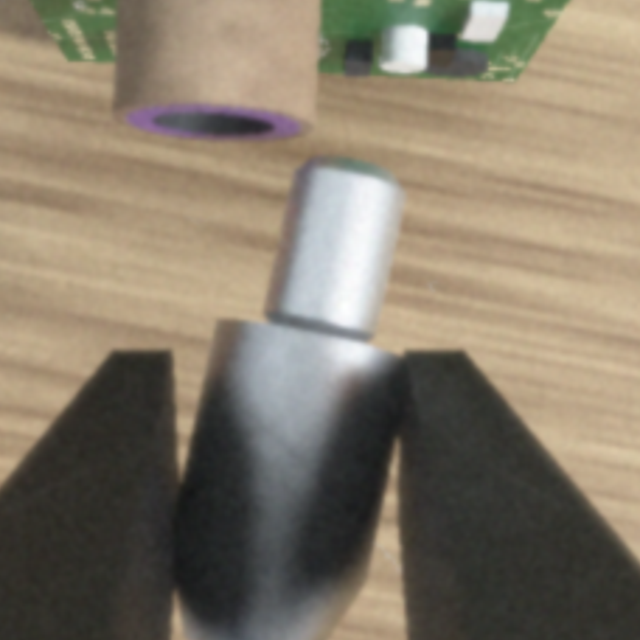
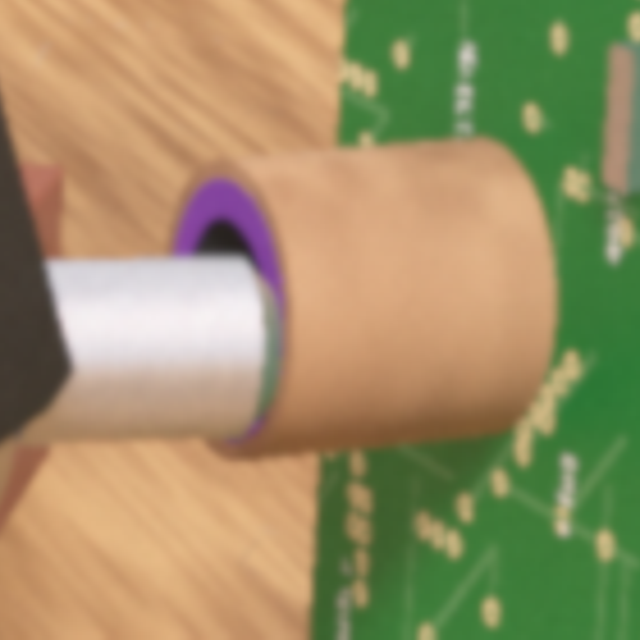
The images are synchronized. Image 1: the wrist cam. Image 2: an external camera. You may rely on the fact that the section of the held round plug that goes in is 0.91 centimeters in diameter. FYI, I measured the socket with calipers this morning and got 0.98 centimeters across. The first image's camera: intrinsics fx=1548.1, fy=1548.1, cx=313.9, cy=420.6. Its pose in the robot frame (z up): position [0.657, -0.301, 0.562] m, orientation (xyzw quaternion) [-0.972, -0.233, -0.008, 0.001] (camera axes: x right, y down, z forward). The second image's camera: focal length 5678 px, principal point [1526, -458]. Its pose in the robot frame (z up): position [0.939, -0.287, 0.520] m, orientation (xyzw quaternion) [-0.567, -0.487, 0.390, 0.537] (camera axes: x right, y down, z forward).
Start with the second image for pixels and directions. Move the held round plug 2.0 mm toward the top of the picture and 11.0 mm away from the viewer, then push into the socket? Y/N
No. Swing the held round plug's tail end 4.1 degrees toward the bottom of the picture and 9.0 degrees toward the viewer, pivoting on its tip. Then make that move, and push it straight in.
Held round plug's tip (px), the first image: [353, 166]
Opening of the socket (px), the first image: [213, 123]
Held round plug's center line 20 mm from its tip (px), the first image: [298, 416]
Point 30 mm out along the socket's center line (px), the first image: [197, 503]
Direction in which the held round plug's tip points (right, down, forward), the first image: [0.21, -0.98, 0.03]
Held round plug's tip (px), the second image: [264, 346]
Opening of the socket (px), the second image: [226, 310]
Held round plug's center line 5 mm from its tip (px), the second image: [165, 349]
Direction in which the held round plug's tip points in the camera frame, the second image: [0.88, 0.04, 0.47]
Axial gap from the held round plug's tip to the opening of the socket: 3.1 mm
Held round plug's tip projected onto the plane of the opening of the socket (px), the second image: [320, 341]
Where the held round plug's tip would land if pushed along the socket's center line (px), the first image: [355, 127]
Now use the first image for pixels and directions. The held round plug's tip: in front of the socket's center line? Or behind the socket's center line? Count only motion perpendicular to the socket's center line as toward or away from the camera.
In front
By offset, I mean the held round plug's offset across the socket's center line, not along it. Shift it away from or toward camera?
Away
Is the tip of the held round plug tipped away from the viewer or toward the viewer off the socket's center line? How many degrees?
Away, 1.3 degrees
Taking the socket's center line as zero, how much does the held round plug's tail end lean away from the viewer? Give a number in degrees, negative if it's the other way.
-1.3
